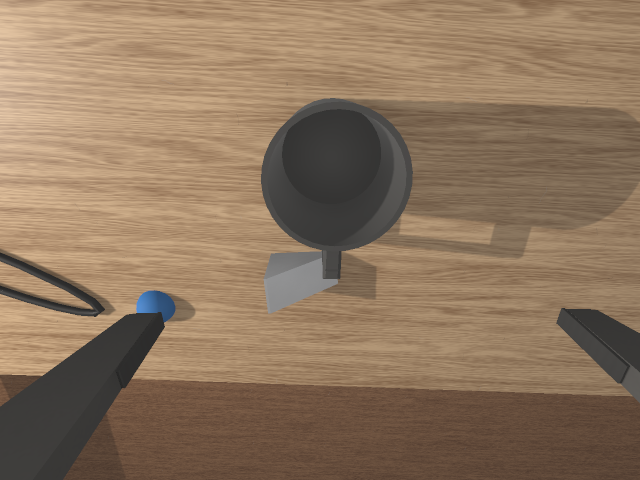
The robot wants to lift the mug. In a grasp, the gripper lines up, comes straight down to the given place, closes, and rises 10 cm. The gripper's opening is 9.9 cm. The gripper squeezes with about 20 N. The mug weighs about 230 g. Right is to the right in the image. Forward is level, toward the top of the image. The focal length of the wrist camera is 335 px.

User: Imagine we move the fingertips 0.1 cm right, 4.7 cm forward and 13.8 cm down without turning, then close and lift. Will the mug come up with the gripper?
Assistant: No.

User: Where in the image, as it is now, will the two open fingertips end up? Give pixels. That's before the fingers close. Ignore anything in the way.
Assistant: (251, 100) and (425, 98)

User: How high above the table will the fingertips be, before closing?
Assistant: 6.1 cm
